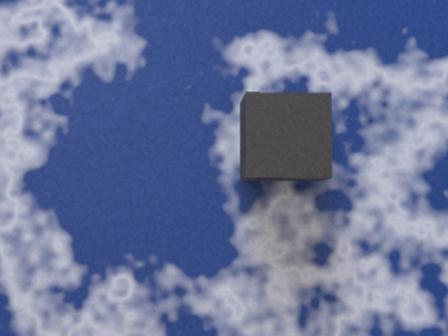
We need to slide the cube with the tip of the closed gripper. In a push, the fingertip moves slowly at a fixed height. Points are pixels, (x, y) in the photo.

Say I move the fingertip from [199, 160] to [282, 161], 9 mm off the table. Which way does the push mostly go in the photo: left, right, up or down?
right

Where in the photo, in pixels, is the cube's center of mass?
[283, 138]

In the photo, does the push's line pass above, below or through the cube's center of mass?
Below it

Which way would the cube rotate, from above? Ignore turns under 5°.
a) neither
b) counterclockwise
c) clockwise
b
